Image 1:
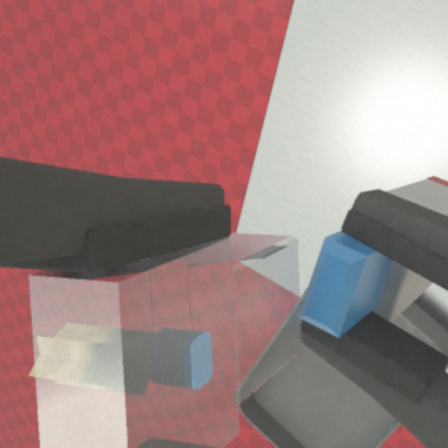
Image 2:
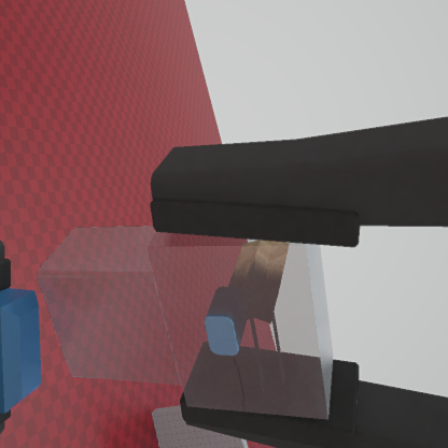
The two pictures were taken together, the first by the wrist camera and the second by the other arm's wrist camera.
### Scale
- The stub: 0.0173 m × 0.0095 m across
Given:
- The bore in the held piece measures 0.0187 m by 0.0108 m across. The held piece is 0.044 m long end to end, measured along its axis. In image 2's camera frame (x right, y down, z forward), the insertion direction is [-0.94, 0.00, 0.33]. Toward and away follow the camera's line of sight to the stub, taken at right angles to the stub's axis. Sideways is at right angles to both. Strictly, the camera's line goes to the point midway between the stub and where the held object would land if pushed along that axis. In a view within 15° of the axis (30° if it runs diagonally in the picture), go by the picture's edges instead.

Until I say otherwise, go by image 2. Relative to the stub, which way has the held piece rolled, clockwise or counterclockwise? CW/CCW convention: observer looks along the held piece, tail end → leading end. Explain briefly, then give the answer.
Across its leading end, its midline runs from (55, 247) to (88, 349)
Matched to the stub, that would run from (67, 238) to (78, 361)
So it's rolled about 21° counterclockwise
So: counterclockwise

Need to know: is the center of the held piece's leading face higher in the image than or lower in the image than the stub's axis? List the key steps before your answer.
Leading end at (73, 300), stub at (30, 351)
Gap along the axis ≈ 1.5 mm
Pushed straight on, it lands at (65, 299)
Its miss has a component of 54.9 px up in the image
Scale that way ≈ 6.01 px/mm
Offset = 54.9 / 6.01 = 9.1 mm
So: higher

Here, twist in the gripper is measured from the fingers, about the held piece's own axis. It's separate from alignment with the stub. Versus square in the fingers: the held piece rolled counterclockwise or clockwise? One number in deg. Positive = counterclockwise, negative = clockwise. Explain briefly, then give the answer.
Across its leading end, its midline runs from (55, 247) to (88, 349)
Square in the fingers, that would run from (55, 247) to (88, 349)
So it's rolled about 0°
So: 0

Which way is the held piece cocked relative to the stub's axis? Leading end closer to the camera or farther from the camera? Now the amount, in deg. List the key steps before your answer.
Leading end at (73, 300)
30 mm back along its center line: (232, 305)
If it were straight, that would be at (232, 316)
The difference has a component of 1.2 px closer to the camera
At about 1.5 px/mm, that's 1.2 / 1.5 = 0.8 mm
Its tail end leans asin(0.8 / 30) = 2° that way, so its leading end points farther from the camera
So: farther, 2°

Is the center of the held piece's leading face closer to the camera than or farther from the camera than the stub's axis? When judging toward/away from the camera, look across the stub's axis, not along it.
farther

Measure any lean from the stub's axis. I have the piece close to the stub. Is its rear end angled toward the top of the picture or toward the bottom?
Top

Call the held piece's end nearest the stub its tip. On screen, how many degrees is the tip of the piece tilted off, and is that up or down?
3°, down
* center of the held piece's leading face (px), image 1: (266, 291)
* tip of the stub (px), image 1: (327, 289)
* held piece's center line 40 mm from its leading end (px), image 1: (106, 386)
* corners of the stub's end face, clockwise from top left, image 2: (19, 317), (38, 306), (41, 382), (22, 397)
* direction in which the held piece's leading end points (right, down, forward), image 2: [-0.94, 0.06, 0.33]
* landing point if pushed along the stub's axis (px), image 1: (269, 289)
